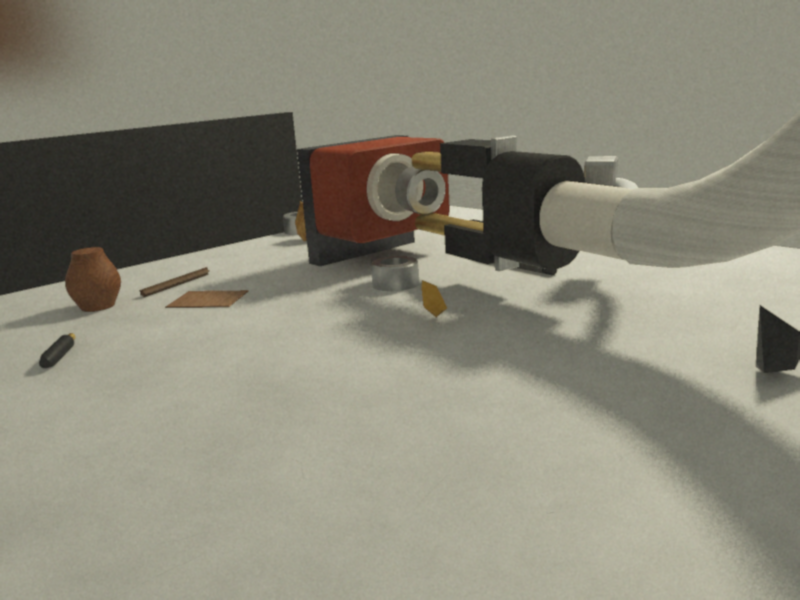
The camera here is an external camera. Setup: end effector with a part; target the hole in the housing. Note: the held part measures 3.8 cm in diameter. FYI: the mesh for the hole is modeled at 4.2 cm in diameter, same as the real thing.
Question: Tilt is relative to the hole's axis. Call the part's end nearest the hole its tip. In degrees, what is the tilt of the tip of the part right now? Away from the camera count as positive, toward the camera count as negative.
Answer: +7°
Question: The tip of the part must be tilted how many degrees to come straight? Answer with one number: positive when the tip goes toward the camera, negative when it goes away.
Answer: +7°
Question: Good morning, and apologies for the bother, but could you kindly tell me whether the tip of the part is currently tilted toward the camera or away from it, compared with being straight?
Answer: Away
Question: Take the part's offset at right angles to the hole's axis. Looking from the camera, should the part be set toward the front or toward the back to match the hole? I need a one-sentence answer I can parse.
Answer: It should be set toward the front.
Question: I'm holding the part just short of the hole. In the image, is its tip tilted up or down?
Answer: Up
